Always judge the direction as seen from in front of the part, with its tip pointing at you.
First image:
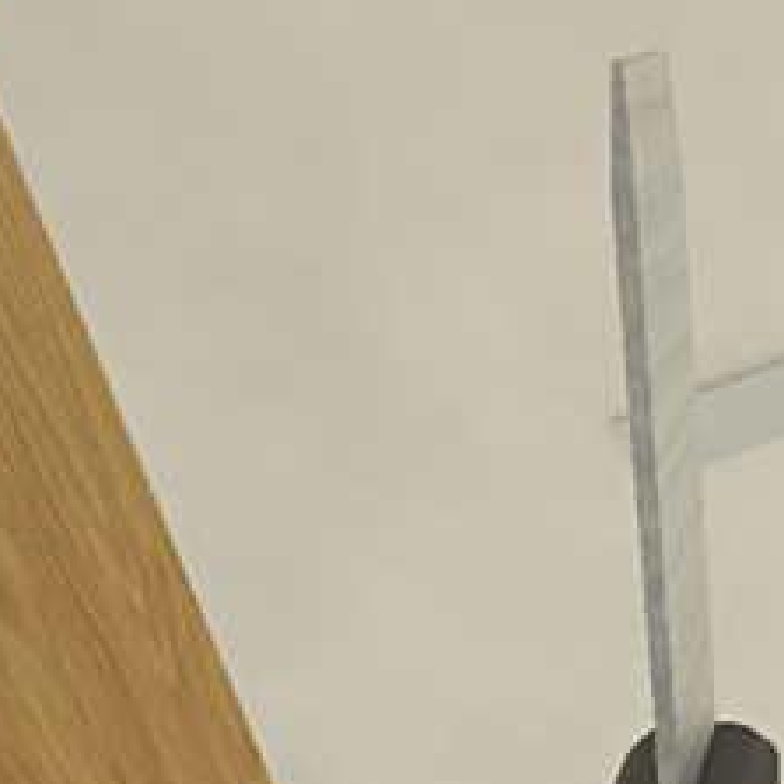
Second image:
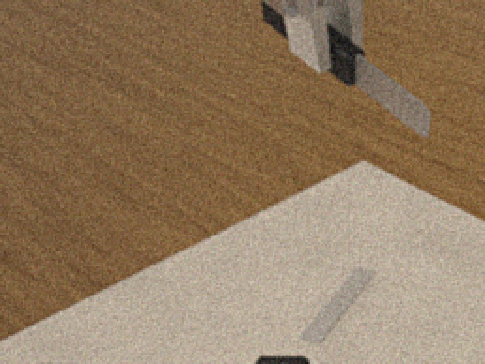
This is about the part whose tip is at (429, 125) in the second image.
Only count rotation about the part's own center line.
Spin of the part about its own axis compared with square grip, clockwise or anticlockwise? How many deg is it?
5° clockwise
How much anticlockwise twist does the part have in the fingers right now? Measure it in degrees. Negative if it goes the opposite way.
-5
